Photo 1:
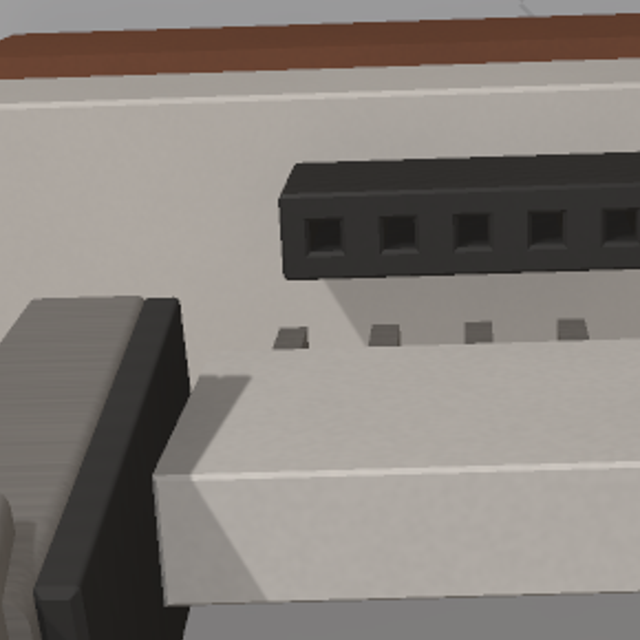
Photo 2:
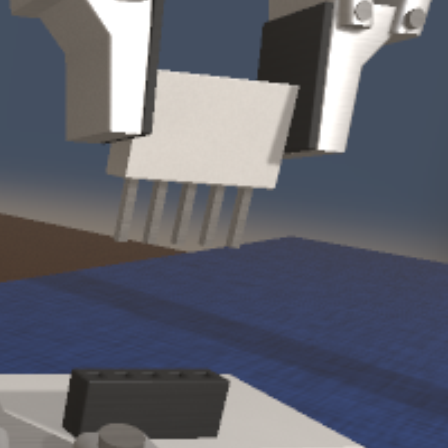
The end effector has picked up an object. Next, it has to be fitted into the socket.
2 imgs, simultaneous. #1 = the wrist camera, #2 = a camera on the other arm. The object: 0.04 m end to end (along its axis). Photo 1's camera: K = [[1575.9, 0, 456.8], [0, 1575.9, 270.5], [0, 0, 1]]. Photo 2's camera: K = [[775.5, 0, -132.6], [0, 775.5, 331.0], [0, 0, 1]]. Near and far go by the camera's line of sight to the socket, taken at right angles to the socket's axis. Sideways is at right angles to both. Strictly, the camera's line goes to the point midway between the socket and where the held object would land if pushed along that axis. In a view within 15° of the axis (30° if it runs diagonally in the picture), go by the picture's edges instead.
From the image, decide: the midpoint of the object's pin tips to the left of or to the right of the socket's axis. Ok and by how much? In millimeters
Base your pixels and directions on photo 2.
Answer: 0 mm
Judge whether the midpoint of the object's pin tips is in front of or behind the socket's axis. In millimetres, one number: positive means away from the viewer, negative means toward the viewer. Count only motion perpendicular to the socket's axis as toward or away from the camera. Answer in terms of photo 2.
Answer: 0
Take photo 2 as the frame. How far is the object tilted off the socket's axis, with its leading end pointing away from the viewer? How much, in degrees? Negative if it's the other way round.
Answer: 0
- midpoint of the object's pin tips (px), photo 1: (478, 334)
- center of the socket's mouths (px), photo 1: (473, 232)
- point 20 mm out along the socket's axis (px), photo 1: (475, 285)
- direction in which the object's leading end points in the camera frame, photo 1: [0.00, -0.27, 0.96]
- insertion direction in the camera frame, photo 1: [0.00, -0.27, 0.96]
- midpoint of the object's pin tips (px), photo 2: (177, 244)
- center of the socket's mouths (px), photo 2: (151, 374)
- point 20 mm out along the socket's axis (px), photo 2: (166, 300)
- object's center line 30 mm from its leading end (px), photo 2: (203, 120)
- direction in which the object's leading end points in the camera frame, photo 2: [-0.09, 0.95, 0.29]
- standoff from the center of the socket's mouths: 35 mm
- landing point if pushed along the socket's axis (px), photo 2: (150, 374)
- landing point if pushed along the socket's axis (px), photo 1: (473, 234)
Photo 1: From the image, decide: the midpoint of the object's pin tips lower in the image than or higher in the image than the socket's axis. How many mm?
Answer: 0 mm
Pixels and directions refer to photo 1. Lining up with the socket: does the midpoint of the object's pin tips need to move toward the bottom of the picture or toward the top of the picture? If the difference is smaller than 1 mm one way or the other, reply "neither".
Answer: neither
